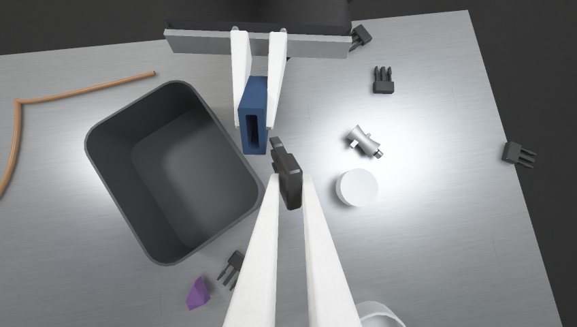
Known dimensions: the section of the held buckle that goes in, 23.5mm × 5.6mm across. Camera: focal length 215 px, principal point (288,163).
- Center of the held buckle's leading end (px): (274,151)
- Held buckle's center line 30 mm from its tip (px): (290,182)
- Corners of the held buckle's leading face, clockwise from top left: (269,137), (278,136), (279,163), (271,165)
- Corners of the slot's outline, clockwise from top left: (245,114), (257,114), (259,149), (248,149)
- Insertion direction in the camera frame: [-0.01, -0.65, 0.76]
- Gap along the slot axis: 0.1 cm
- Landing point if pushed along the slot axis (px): (274,150)
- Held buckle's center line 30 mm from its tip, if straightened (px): (272,186)
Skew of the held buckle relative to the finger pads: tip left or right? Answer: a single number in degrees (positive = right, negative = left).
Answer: -18
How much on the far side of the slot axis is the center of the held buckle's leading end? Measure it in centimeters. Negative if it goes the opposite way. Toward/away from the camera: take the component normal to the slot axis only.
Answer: +1.0
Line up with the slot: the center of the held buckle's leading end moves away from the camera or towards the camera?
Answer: Towards
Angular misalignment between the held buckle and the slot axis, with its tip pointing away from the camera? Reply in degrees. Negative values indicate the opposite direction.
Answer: +6
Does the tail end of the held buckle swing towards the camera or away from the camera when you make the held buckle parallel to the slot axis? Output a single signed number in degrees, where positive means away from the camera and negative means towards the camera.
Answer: +6
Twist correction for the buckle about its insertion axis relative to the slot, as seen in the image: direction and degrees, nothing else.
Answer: clockwise 3°
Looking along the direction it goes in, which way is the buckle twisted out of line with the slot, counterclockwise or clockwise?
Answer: It's twisted 3° counterclockwise out of line.
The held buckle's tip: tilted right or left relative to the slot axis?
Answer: Left
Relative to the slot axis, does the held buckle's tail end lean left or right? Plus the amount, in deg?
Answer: Right, 17°
